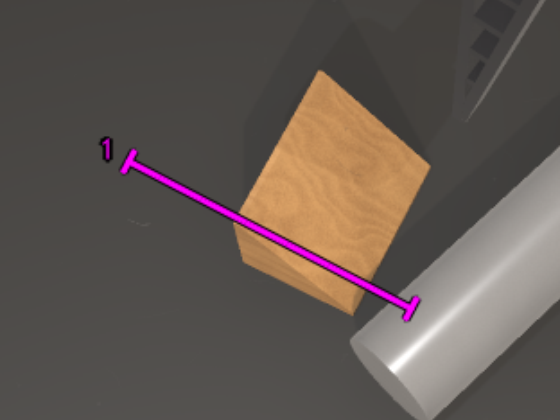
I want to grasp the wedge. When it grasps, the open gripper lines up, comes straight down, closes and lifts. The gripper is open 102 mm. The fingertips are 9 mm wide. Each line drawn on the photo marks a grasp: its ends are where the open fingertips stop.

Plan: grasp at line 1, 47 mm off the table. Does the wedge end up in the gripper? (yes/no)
no
